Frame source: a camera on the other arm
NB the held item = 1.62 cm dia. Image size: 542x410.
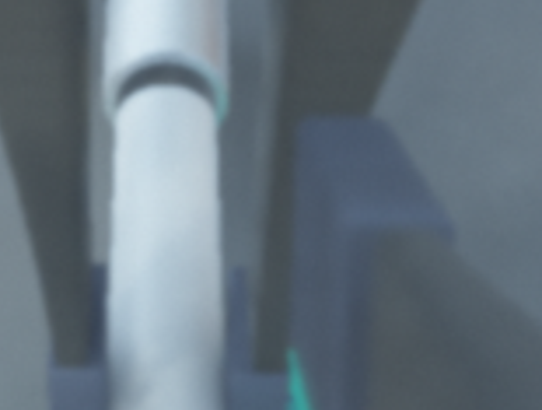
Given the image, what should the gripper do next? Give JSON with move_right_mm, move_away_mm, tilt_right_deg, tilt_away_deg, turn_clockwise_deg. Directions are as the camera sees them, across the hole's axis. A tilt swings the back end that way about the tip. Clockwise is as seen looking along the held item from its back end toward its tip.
{"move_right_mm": 0.0, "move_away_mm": 0.4, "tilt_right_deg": 0, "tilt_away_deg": 0, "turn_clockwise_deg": 0}
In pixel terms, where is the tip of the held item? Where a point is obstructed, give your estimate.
[166, 116]
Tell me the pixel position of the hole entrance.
[166, 101]
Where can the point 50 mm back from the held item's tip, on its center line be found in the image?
[165, 344]
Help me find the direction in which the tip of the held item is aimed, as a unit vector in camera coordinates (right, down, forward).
[0.05, -0.65, 0.75]
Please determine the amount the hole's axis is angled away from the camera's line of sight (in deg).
40°
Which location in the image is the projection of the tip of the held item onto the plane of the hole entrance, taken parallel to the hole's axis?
[166, 100]
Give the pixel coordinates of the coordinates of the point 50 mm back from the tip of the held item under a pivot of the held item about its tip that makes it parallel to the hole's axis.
[165, 344]
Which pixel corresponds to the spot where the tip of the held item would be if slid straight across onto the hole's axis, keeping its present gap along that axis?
[166, 118]
